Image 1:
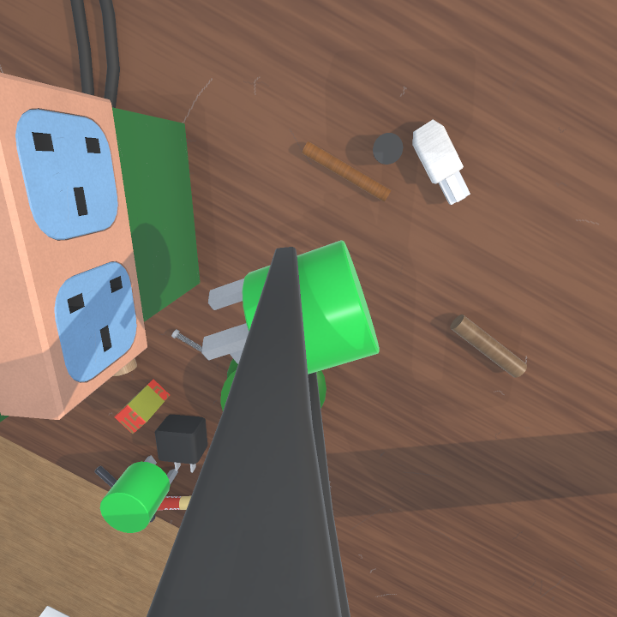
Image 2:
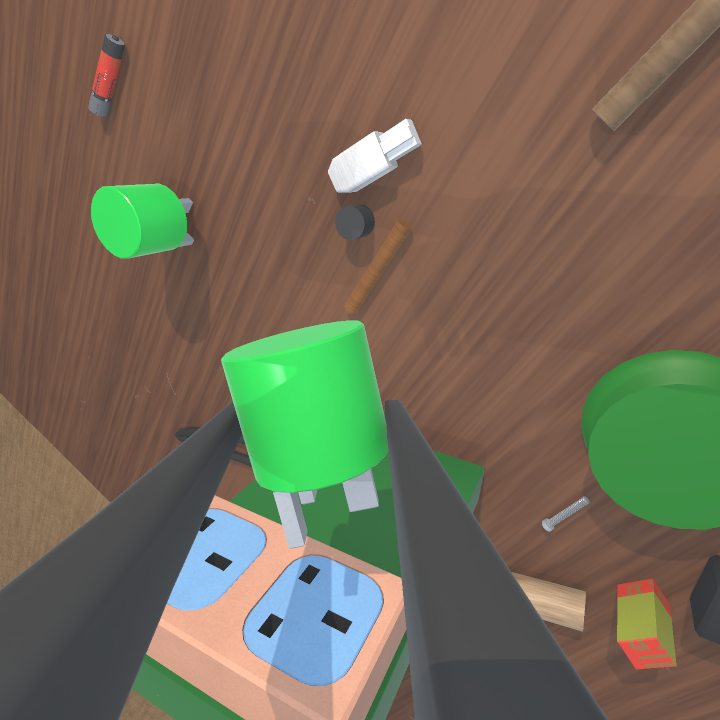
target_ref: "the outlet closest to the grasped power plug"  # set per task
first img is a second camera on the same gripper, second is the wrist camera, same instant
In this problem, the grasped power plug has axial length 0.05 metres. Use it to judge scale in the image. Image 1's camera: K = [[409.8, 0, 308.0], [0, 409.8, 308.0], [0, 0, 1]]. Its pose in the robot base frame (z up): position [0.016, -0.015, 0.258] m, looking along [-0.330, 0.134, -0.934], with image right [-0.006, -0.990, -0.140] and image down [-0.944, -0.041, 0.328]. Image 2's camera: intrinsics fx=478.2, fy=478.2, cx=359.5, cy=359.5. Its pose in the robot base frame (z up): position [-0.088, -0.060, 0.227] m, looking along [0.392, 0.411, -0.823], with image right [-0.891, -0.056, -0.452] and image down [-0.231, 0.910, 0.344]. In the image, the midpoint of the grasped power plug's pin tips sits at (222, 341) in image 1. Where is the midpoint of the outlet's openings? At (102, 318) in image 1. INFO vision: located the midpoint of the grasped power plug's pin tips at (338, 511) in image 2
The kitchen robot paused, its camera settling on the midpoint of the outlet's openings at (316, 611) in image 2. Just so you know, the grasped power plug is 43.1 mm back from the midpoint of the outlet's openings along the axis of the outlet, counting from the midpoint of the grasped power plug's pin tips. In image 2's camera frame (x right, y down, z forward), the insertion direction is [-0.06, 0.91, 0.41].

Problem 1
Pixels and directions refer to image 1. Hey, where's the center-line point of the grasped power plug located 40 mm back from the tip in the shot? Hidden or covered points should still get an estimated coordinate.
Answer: (332, 305)
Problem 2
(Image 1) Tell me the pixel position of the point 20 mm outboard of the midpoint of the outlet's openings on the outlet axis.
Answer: (156, 321)
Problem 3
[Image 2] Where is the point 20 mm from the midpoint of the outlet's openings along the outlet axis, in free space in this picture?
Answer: (317, 564)
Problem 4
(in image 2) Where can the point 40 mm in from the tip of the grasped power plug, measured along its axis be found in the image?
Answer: (302, 374)
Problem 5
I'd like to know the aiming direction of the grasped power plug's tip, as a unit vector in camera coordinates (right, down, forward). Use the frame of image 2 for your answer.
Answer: [0.22, 0.96, 0.20]
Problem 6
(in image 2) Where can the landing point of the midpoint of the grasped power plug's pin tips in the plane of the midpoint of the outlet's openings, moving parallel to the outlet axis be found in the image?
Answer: (333, 619)
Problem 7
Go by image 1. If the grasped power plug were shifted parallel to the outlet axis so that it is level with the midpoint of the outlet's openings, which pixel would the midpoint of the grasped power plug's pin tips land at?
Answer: (105, 334)
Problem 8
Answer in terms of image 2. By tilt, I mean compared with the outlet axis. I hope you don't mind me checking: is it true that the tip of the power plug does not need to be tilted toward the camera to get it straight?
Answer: Yes
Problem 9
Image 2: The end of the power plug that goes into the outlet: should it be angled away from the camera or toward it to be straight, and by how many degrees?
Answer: Away from the camera, 13°
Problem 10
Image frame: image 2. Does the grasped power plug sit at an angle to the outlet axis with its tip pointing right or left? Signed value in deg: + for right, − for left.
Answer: 15
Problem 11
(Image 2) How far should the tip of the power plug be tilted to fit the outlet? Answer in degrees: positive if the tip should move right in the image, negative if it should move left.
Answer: -15°
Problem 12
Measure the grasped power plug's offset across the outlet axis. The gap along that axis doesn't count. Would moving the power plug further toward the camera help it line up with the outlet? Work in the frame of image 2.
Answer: No
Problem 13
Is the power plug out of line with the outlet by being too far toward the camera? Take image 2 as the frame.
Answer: Yes
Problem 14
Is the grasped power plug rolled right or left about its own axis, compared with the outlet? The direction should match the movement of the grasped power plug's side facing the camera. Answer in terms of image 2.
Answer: right
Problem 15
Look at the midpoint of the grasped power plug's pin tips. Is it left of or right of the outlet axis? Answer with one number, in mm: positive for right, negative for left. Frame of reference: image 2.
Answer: 5
